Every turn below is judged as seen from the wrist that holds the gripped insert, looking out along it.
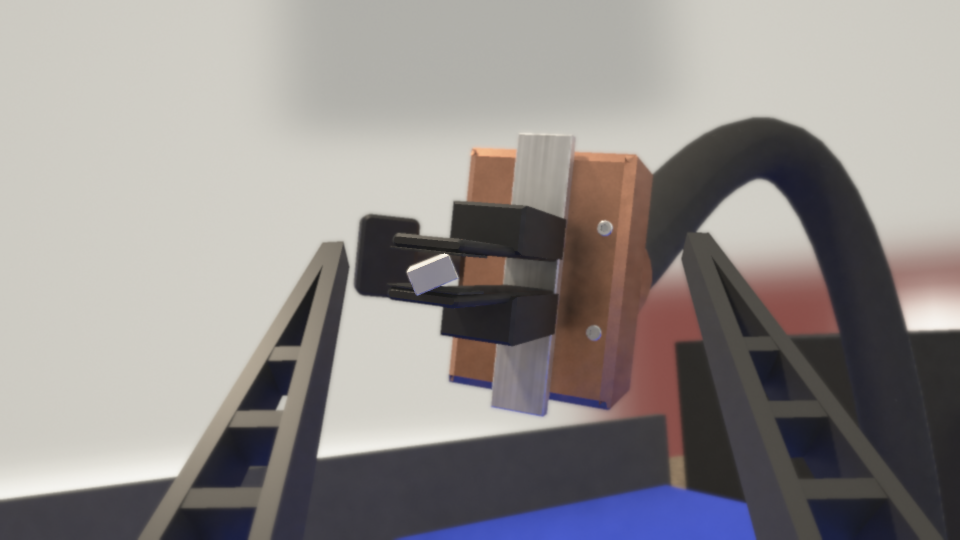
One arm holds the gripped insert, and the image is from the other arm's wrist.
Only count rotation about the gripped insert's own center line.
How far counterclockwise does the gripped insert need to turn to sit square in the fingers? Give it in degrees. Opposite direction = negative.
28

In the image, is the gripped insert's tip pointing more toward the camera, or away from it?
Toward
